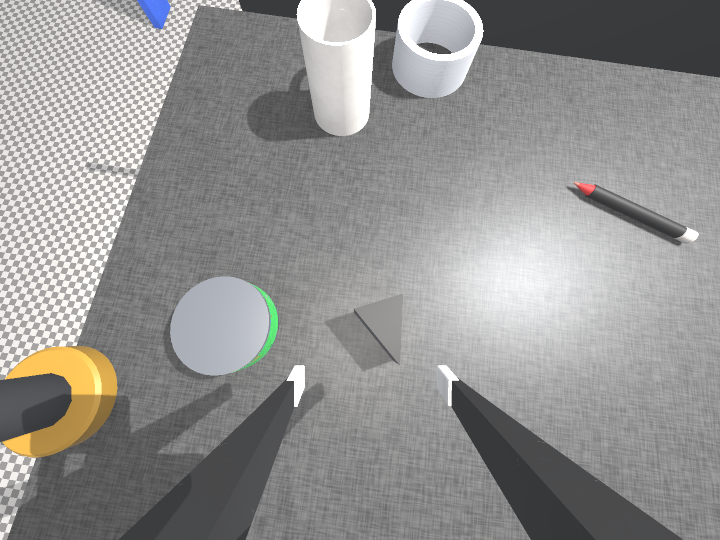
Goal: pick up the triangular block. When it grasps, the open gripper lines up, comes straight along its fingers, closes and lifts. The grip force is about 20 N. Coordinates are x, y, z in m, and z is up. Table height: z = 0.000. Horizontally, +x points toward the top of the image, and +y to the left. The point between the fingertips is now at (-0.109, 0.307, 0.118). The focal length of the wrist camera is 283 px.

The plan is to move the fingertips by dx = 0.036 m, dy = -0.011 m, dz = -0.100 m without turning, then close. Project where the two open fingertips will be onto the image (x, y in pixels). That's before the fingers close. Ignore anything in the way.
(336, 320) and (415, 320)

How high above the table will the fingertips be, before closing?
0.018 m

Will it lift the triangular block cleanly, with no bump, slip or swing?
Yes
